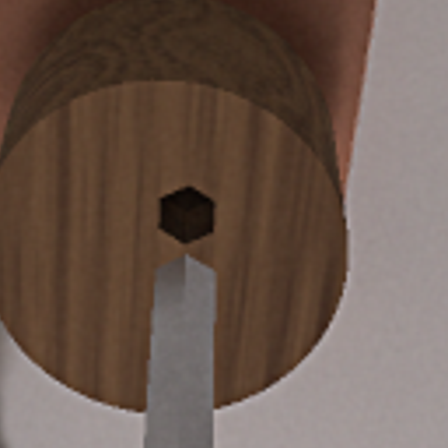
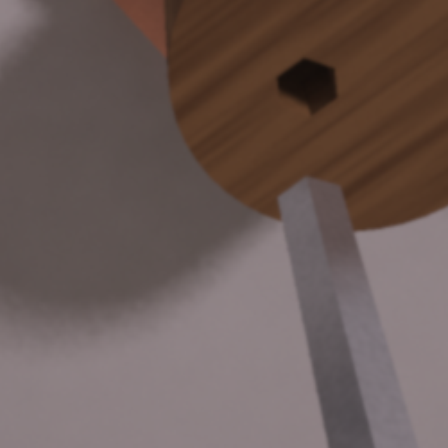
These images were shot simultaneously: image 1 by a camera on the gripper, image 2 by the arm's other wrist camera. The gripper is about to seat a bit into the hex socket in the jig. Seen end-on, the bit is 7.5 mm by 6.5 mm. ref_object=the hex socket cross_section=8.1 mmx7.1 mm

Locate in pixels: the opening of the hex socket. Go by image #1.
(187,215)

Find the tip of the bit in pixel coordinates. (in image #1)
(184,282)

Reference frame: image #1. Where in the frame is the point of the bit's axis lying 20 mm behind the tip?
(180,385)

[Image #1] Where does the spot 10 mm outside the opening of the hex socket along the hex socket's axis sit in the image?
(185,255)

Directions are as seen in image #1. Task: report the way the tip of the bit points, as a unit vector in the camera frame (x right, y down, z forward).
[0.01, -0.68, 0.74]

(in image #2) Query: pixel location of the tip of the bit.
(310,204)

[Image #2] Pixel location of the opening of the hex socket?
(307,87)

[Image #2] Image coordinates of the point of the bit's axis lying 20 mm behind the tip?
(342,330)

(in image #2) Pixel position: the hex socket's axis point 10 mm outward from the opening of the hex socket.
(319,128)

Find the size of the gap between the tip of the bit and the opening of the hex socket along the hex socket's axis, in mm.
22.0

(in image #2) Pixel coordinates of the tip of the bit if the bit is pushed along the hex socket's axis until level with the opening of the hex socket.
(285,103)

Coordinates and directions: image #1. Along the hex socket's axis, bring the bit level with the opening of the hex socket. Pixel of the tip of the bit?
(188,190)

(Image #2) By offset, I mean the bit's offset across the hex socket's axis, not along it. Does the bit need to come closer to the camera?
Yes.

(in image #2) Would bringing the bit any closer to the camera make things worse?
No

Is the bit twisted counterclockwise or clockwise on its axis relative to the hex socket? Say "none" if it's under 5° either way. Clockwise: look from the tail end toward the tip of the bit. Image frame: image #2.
none

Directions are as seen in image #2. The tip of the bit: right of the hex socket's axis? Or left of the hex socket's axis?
left

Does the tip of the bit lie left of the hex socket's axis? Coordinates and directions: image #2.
yes
